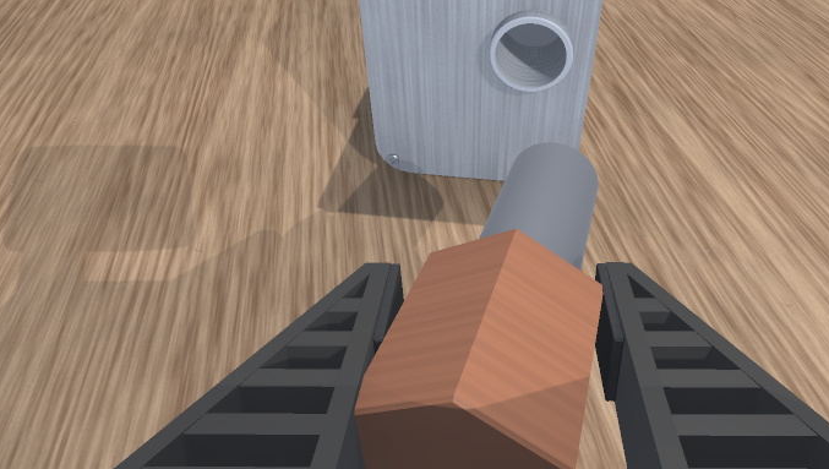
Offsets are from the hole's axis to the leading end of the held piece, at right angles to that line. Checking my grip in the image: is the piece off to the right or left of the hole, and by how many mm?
Right, 7.2 mm
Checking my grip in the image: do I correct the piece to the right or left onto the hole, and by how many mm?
Left, 7.2 mm
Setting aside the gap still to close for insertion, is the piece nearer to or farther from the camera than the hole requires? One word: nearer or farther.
farther
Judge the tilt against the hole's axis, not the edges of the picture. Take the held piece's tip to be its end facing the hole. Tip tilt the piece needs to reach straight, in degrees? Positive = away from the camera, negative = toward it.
-6°
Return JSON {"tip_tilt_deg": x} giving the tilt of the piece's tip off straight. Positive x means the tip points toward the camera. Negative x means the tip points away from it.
{"tip_tilt_deg": -6}
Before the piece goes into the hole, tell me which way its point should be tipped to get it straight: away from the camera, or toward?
Toward
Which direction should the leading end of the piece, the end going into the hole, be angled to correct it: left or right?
left
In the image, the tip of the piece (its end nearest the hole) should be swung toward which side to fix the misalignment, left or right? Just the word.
left
